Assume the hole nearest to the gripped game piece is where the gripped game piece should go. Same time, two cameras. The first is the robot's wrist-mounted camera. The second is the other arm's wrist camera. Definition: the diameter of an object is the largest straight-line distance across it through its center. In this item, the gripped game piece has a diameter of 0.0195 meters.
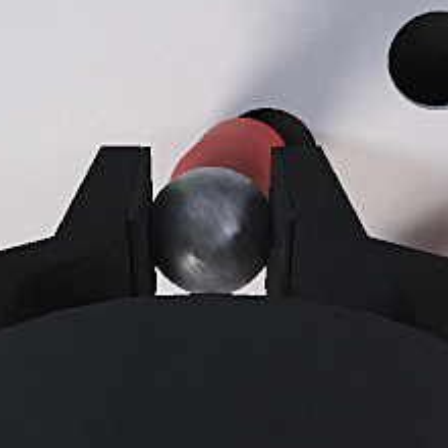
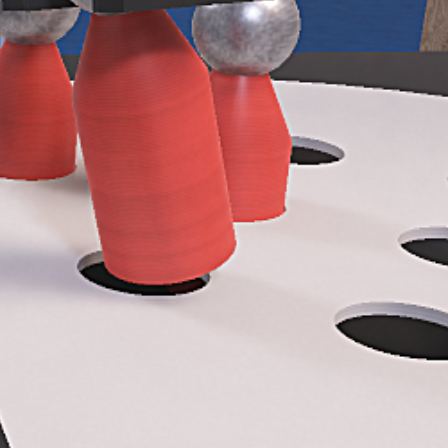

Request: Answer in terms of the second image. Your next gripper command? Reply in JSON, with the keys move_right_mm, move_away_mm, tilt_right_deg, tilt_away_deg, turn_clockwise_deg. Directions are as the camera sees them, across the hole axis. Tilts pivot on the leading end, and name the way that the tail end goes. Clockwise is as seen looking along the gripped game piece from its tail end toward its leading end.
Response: {"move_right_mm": -3.7, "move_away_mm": 3.2, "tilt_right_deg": 14, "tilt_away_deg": 7, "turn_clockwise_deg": 0}
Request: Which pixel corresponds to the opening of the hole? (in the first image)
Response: (268, 153)
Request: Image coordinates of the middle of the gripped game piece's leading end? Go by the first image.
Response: (241, 165)
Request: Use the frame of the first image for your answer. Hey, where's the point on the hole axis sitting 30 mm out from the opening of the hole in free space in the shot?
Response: (248, 229)
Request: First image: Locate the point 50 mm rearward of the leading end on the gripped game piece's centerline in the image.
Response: (208, 237)
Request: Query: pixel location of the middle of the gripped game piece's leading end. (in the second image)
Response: (170, 254)
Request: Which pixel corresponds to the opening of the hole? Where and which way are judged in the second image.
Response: (143, 270)
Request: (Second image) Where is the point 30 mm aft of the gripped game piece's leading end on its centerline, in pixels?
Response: (136, 69)
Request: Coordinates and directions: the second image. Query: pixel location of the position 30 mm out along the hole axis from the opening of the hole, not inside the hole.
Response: (160, 81)
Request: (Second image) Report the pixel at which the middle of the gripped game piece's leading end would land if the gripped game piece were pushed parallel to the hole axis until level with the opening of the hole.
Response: (167, 281)
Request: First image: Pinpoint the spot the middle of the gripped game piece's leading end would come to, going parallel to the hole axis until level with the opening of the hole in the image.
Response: (244, 156)
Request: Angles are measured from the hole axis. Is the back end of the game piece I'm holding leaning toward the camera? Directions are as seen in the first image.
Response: Yes.
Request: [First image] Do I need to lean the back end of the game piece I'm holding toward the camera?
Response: No.
